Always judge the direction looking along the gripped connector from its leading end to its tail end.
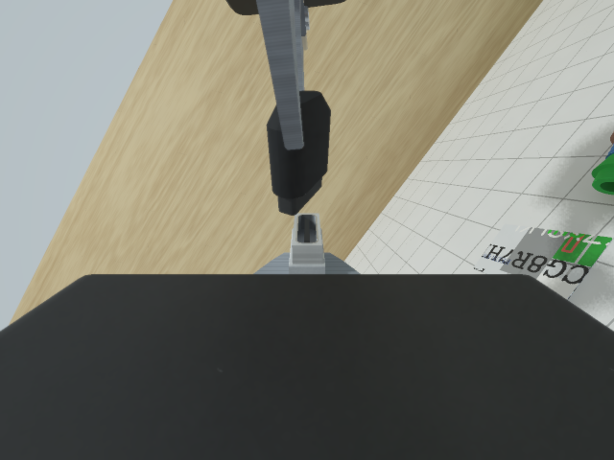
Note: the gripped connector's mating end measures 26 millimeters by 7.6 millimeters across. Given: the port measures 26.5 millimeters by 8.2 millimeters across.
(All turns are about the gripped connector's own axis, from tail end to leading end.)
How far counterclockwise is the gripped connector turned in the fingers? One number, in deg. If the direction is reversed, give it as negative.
24

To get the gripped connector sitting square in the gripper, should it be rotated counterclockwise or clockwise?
clockwise
